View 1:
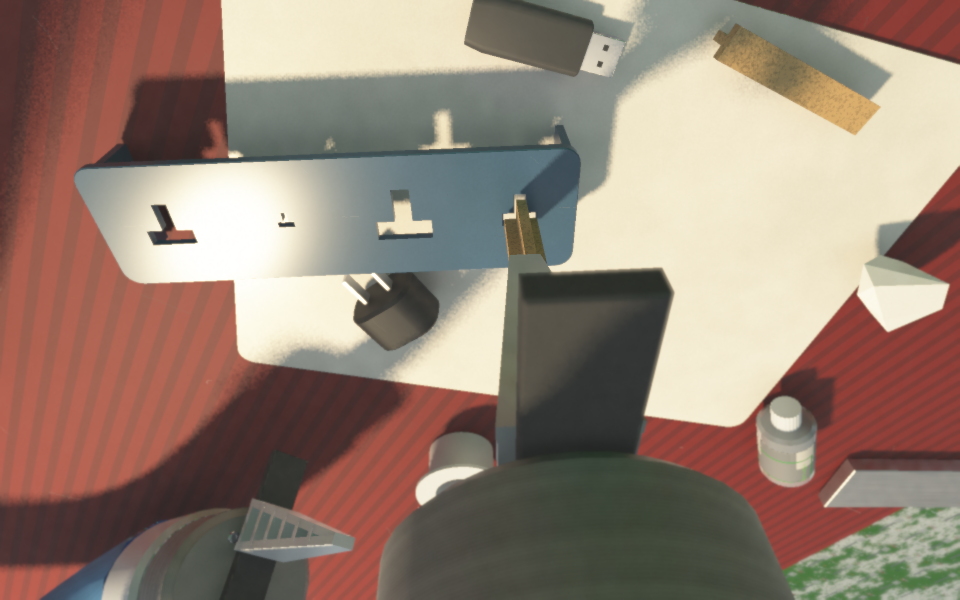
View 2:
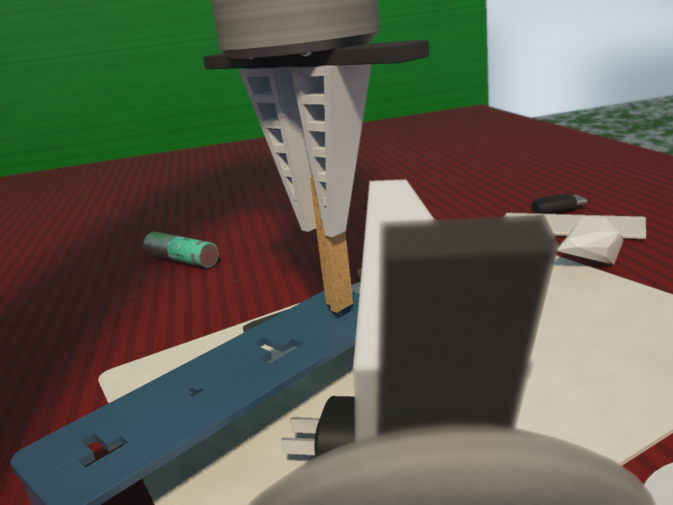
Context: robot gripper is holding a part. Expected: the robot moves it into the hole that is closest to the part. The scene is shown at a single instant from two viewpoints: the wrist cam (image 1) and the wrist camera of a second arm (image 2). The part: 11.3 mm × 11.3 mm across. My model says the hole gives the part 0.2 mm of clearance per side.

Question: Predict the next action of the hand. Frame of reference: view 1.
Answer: It's lined up and straight, so slide it straight in.
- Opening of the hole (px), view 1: (519, 210)
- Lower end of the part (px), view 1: (520, 213)
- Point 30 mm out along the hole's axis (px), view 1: (528, 258)
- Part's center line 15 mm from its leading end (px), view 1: (524, 237)
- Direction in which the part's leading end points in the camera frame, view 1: [-0.03, -0.63, 0.78]
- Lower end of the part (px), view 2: (336, 305)
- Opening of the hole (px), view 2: (337, 310)
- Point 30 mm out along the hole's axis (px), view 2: (330, 253)
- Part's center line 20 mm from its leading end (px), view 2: (332, 267)
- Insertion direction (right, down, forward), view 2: [0.11, 0.93, 0.36]
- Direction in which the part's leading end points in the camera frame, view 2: [0.11, 0.93, 0.36]
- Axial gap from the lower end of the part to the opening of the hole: 2.8 mm
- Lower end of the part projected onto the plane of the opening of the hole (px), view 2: (337, 310)
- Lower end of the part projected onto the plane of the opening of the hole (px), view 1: (520, 209)
